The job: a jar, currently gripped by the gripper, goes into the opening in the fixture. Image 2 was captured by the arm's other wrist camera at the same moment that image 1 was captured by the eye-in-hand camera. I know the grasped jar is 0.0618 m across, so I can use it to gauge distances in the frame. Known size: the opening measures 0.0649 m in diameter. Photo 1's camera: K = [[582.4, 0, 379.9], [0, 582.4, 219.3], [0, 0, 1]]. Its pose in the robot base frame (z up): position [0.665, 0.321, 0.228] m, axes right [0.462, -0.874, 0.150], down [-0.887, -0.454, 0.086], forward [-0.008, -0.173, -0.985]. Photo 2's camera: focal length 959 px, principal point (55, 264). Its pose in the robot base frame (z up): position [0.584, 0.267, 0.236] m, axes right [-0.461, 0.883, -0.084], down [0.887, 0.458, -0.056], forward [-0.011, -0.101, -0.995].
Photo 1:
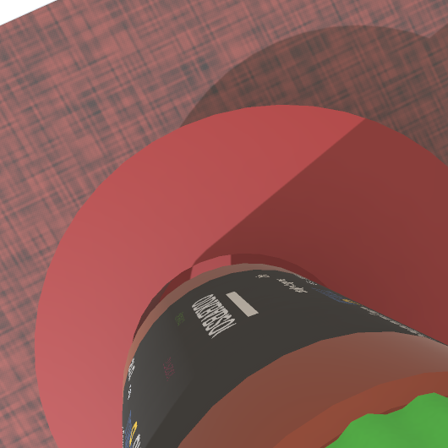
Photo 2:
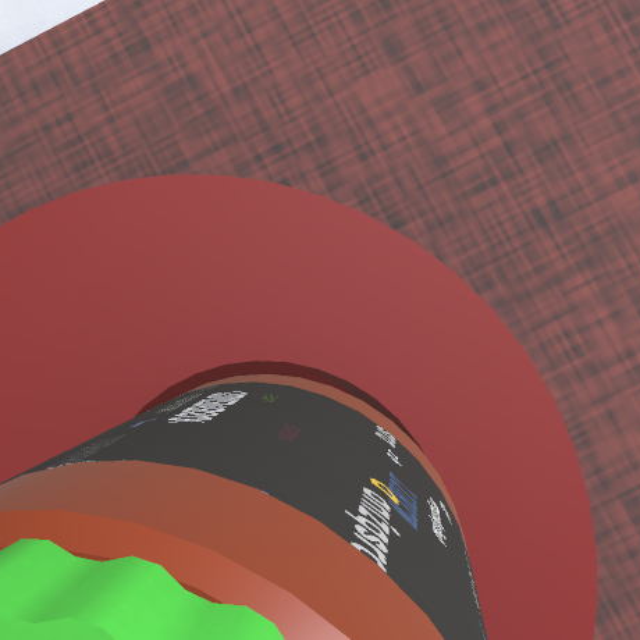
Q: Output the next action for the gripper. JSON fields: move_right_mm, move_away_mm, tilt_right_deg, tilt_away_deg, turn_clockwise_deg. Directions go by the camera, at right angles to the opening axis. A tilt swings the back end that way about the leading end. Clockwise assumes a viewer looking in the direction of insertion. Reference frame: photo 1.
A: {"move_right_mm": -0.1, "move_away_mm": 0.2, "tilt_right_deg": -14, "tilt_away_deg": 6, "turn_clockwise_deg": 0}
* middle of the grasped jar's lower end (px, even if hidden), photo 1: (244, 373)
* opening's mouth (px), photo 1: (246, 362)
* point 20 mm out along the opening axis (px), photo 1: (240, 388)
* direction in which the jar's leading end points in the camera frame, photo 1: [-0.41, -0.05, 0.91]
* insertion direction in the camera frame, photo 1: [-0.15, -0.09, 0.98]
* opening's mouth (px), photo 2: (265, 540)
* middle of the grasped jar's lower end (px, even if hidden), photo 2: (272, 553)
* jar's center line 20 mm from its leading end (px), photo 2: (254, 588)
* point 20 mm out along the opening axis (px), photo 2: (282, 569)
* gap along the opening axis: 9 mm
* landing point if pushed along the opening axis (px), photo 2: (264, 541)
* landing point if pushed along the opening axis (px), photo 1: (246, 362)
